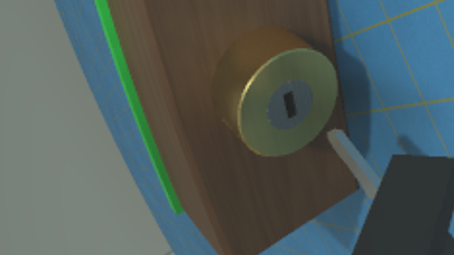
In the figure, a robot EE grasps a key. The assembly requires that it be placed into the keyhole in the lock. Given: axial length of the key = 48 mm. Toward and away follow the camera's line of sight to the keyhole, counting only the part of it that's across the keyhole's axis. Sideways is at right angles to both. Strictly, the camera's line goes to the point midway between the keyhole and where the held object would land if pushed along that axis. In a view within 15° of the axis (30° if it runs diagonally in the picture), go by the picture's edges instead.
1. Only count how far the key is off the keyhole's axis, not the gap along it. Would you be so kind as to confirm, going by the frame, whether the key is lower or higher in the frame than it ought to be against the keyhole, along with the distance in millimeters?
Higher, 1 mm
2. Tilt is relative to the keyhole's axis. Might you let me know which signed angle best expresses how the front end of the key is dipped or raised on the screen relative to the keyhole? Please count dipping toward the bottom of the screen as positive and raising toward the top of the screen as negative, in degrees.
-10.0°
